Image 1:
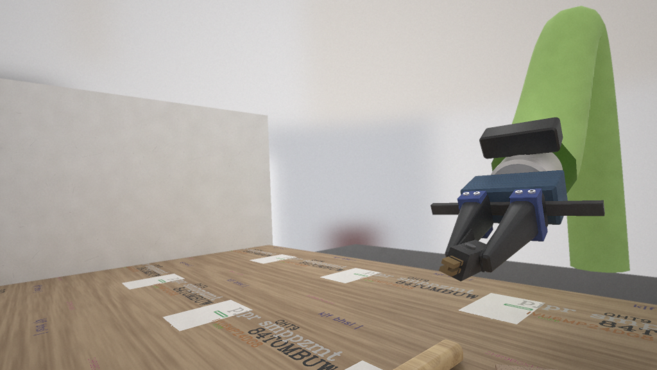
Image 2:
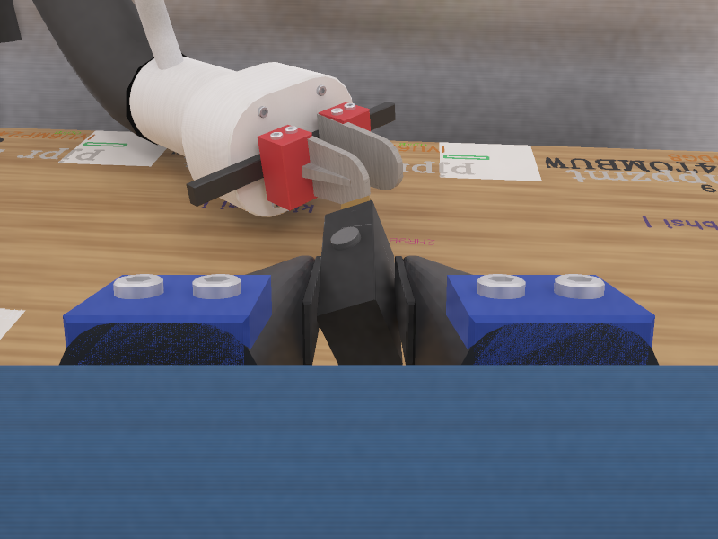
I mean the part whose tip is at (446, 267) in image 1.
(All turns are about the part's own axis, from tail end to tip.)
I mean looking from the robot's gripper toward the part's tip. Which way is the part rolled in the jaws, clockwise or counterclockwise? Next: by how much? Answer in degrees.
20° counterclockwise
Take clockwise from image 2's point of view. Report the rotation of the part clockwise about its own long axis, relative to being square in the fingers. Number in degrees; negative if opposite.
-20
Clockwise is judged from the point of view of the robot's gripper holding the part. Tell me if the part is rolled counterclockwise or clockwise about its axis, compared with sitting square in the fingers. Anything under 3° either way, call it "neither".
Counterclockwise
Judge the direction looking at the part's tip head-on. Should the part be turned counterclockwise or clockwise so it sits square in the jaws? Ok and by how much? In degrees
20° counterclockwise
